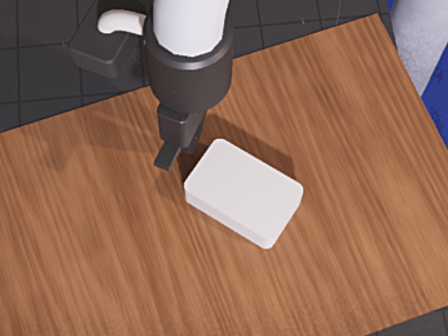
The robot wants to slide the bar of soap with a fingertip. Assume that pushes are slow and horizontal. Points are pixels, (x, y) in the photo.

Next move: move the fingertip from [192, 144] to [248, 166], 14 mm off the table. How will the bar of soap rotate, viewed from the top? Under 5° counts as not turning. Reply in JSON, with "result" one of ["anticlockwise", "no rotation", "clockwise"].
{"result": "clockwise"}
